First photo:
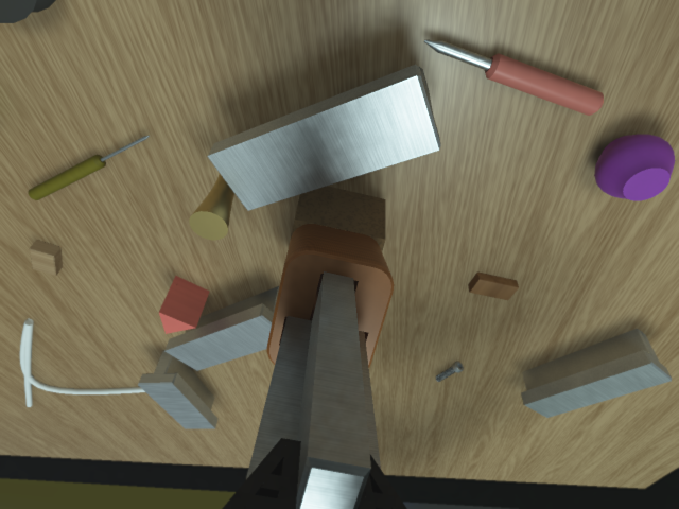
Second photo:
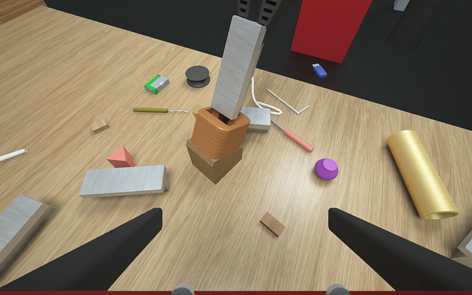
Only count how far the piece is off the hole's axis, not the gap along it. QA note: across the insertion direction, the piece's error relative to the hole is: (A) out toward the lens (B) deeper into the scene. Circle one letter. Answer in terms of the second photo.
B
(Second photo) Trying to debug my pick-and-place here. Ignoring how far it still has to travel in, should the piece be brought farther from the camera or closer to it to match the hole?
Closer
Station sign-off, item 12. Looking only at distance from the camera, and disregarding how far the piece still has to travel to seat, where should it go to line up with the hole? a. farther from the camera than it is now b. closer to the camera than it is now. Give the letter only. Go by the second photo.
b
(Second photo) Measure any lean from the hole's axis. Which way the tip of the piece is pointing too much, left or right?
It points too much to the right.
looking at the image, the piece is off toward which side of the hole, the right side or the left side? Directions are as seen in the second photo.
the right side
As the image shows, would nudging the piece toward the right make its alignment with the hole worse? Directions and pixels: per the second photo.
Yes
